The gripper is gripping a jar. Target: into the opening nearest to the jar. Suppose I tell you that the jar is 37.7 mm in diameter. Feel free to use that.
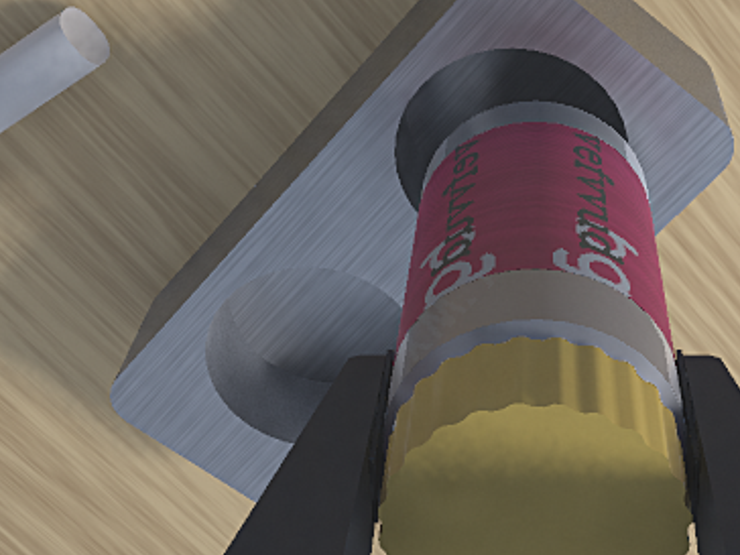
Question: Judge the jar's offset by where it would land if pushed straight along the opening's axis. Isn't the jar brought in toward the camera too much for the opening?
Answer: No
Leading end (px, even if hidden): (534, 196)
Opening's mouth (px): (511, 155)
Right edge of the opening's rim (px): (628, 157)
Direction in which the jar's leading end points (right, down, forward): [0.00, -0.39, 0.92]
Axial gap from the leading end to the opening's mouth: 0 mm
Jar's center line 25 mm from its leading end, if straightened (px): (534, 280)
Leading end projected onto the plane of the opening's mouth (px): (534, 196)
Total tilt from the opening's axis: 0 degrees
